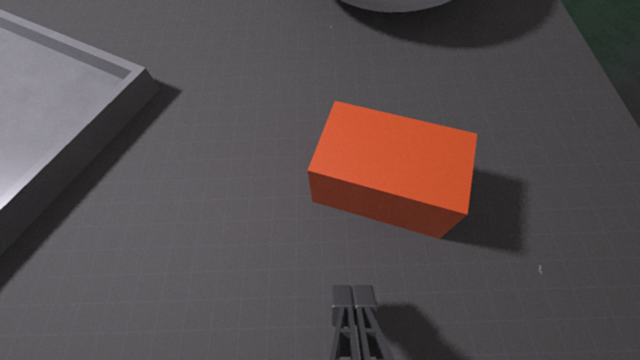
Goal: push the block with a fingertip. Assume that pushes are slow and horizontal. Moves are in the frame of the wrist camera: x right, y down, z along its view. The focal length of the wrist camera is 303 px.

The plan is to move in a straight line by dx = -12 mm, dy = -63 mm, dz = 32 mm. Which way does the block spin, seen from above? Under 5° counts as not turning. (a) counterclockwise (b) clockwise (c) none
b

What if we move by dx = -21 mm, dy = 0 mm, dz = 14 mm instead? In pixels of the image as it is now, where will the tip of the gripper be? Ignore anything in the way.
(308, 284)

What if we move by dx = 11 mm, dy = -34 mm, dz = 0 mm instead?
(375, 222)

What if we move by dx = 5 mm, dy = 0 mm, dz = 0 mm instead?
(363, 294)
